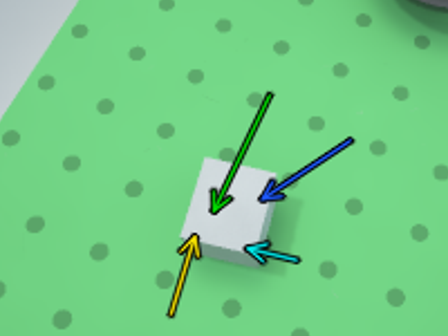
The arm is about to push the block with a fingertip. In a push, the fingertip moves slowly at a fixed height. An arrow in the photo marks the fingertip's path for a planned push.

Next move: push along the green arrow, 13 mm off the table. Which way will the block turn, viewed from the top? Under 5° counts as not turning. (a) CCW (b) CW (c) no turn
a
